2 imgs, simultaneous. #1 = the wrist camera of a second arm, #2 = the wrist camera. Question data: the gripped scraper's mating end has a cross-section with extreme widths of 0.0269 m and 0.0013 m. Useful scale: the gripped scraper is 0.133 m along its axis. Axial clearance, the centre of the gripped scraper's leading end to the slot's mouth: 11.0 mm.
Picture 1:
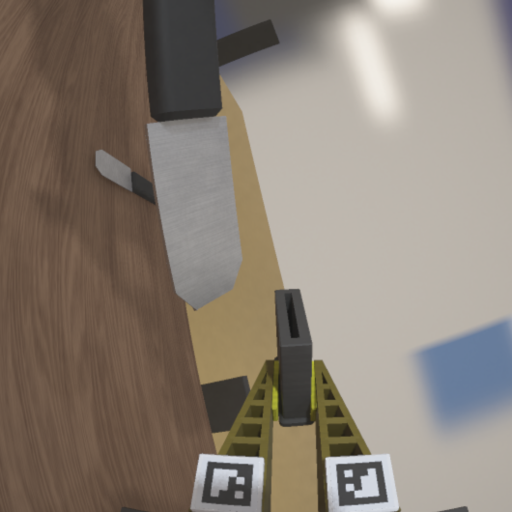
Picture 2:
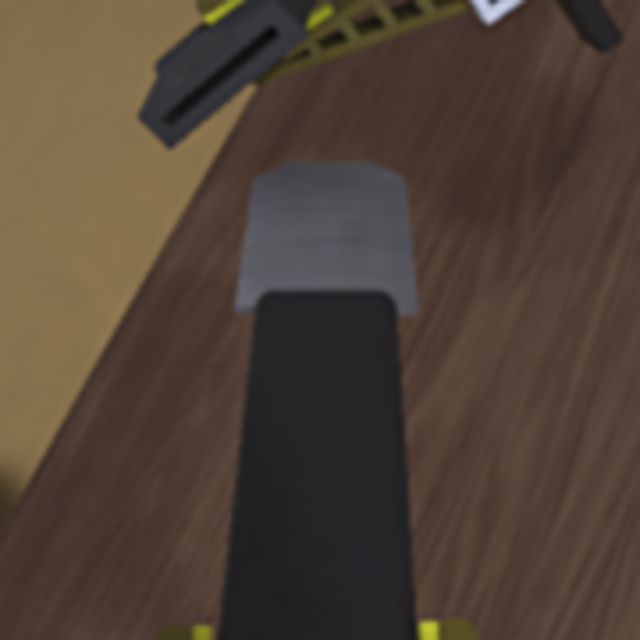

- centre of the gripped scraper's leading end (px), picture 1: [214, 298]
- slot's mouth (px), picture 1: [291, 313]
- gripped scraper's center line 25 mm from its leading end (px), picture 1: [201, 218]
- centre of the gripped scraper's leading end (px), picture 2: [329, 164]
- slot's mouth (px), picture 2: [220, 76]
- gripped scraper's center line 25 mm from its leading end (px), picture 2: [328, 225]
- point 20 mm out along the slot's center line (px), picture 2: [208, 109]
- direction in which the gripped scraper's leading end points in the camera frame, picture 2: [0.03, -0.49, 0.87]
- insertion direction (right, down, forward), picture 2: [0.04, -0.44, 0.90]
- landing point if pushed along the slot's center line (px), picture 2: [330, 144]
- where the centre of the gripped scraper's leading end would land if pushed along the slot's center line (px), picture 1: [218, 328]

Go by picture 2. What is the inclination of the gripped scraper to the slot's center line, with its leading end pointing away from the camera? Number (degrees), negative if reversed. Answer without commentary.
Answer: -4

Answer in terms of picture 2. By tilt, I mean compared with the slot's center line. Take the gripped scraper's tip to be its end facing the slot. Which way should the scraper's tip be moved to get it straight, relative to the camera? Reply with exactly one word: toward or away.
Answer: away

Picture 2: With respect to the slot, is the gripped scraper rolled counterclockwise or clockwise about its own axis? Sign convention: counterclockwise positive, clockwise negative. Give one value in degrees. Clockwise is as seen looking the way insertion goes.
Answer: -40

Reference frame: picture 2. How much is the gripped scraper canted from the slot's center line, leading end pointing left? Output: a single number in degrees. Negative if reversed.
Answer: 1

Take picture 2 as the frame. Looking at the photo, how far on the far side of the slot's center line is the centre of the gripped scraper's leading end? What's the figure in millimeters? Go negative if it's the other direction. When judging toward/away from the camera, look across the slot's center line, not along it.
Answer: 9

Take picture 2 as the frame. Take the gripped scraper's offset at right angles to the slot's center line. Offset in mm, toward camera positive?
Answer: -9 mm

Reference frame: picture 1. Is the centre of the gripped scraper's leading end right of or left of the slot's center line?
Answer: left

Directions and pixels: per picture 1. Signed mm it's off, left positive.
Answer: 24 mm
